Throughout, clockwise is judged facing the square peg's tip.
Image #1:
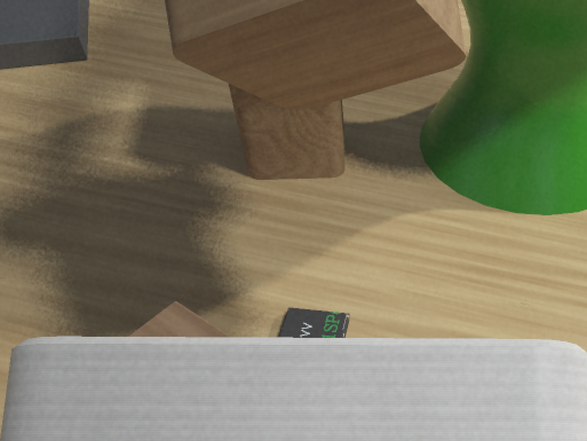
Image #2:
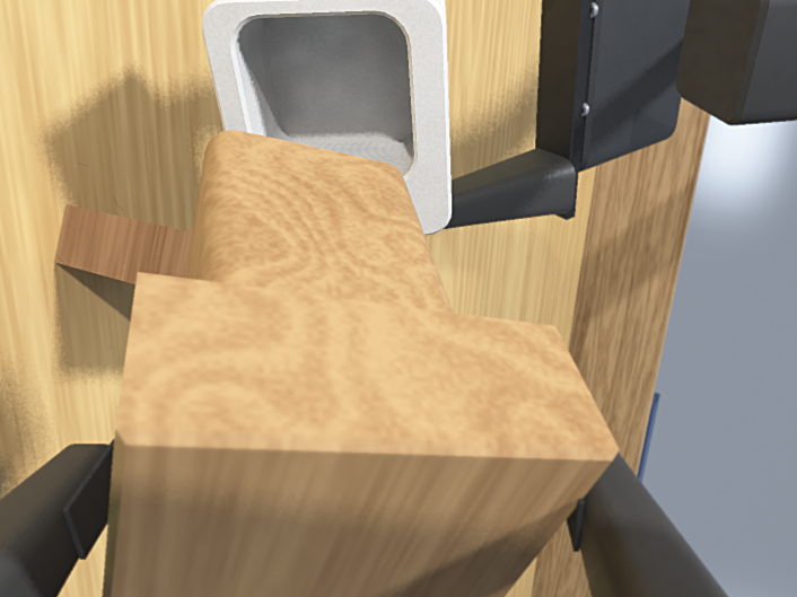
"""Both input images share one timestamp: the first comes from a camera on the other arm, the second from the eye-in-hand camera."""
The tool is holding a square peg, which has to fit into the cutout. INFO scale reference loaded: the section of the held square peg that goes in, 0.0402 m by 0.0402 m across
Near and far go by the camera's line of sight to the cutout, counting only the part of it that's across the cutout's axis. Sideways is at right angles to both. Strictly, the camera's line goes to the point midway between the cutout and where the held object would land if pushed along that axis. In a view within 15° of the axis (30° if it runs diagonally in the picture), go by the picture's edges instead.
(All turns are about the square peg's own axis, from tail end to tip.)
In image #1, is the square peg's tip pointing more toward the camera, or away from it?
Toward

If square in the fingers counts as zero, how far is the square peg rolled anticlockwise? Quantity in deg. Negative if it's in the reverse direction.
21

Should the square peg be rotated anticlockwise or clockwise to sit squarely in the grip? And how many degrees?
Clockwise, 21°
